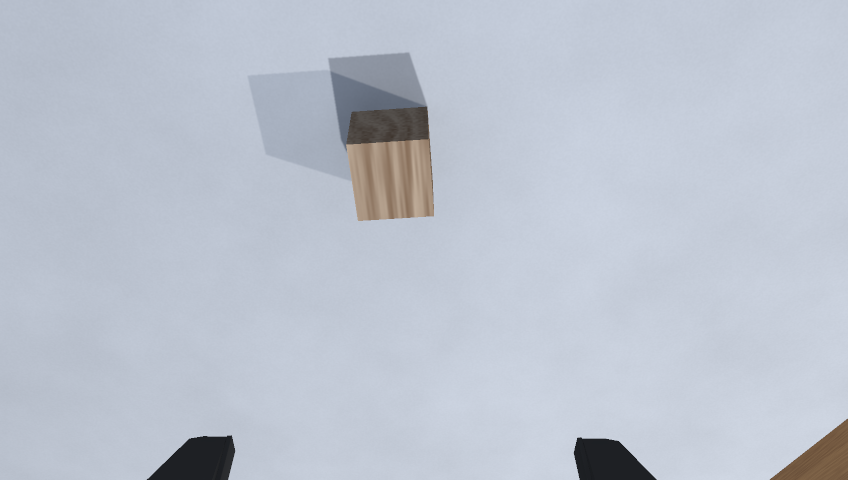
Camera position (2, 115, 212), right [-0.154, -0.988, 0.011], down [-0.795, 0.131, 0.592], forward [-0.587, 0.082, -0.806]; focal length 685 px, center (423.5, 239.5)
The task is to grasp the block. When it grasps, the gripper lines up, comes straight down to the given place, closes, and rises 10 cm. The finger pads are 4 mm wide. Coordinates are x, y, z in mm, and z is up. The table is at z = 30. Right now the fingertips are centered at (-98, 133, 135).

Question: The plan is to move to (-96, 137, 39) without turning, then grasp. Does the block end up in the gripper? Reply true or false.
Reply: true

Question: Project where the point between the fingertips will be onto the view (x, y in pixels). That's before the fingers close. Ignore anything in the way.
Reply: (394, 167)

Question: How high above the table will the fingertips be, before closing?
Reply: 9 mm

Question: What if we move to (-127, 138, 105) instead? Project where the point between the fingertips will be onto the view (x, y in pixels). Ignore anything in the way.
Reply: (407, 415)

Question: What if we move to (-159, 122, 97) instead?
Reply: (481, 464)

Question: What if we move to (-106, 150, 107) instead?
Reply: (333, 369)

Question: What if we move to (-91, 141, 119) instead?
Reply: (357, 359)

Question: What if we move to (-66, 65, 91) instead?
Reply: (721, 120)
